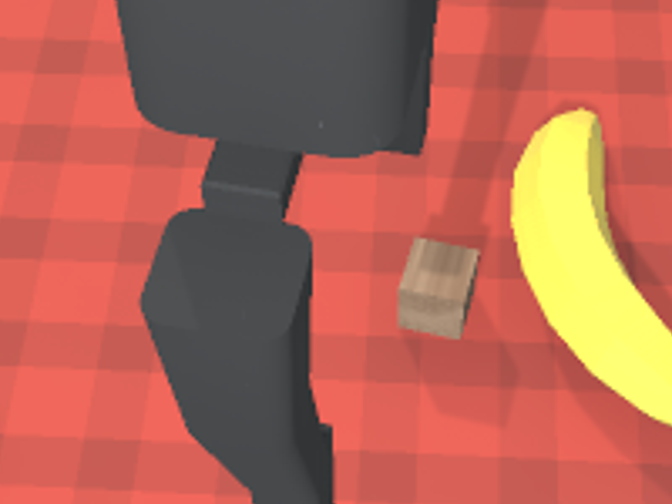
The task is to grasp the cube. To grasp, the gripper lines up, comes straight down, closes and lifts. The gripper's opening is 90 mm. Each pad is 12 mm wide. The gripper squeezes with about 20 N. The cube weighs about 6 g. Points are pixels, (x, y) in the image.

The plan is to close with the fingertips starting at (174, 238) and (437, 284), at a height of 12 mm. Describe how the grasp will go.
A finger hits the cube on the way in.
